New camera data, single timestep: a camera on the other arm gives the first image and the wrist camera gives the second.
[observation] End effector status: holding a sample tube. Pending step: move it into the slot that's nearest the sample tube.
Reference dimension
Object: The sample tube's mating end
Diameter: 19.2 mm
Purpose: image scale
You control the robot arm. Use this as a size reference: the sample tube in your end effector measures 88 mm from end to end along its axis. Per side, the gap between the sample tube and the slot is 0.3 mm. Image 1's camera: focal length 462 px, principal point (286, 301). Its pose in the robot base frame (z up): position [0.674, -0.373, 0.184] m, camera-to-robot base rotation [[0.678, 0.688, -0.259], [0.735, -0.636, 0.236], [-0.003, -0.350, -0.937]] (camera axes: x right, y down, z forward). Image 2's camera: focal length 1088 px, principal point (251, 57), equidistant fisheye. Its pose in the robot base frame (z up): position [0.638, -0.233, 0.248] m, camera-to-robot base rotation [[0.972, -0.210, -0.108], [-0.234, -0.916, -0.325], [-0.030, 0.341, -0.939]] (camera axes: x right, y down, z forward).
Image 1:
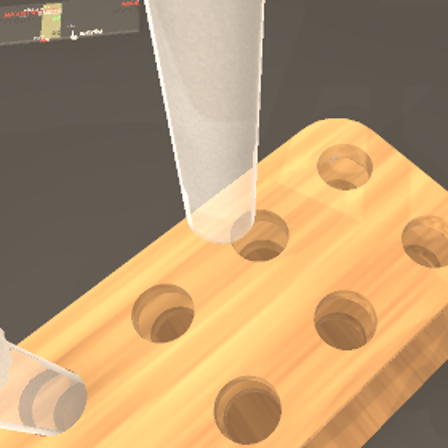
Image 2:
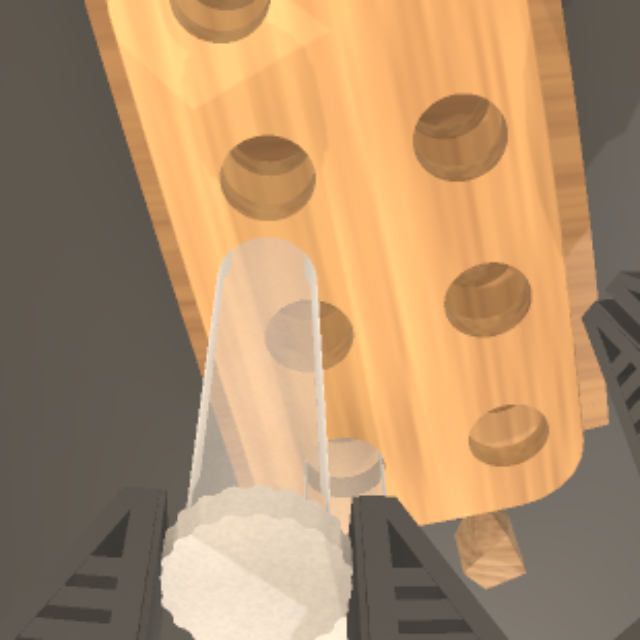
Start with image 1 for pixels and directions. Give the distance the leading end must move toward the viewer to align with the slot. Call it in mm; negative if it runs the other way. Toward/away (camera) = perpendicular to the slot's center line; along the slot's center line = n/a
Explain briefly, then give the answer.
Image 1: leading end at (221, 216), slot at (259, 235)
Image 2: leading end at (267, 280), slot at (267, 179)
Let g be the gap along the axis, d the offset away from image 1's camera, and s the offset to the right in image 1
s ≈ -10.6 mm
In image 1 it looks 6.5 mm out along the axis: 0.48 g + 0.87 d + 0.06 s = 6.5
In image 2 it looks 19.6 mm out along the axis: 0.44 g - 0.25 d - 0.86 s = 19.6
Solving: g = 21.7 mm, d = -3.8 mm
Answer: -3.8
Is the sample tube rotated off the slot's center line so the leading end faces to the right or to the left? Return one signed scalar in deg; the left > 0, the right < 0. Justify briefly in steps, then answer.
Leading end at (221, 216)
50 mm back along its center line: (210, 66)
If it were straight, that would be at (184, 74)
The difference has a component of 26.6 px to the right
At about 5.4 px/mm, that's 26.6 / 5.4 = 4.9 mm
Its back end leans asin(4.9 / 50) = 6° that way, so its leading end points to the left
Answer: 6
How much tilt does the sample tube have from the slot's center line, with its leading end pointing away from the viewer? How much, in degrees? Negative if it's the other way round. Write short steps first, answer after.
Leading end at (221, 216)
50 mm back along its center line: (210, 66)
If it were straight, that would be at (184, 74)
The difference has a component of 6.0 px away from the viewer
At about 4.07 px/mm, that's 6.0 / 4.07 = 1.5 mm
Its back end leans asin(1.5 / 50) = 2° that way, so its leading end points toward the viewer
Answer: -2
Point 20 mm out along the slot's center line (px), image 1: (255, 202)
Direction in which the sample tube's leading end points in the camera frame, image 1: [-0.09, 0.39, 0.92]
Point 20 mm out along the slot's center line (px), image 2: (265, 225)
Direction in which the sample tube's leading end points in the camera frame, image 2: [0.03, -0.24, 0.97]
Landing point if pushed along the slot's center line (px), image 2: (268, 226)
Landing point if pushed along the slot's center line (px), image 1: (230, 250)
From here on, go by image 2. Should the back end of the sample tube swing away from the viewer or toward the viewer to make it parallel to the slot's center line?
Away
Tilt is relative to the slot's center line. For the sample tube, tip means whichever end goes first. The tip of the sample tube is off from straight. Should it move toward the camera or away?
toward
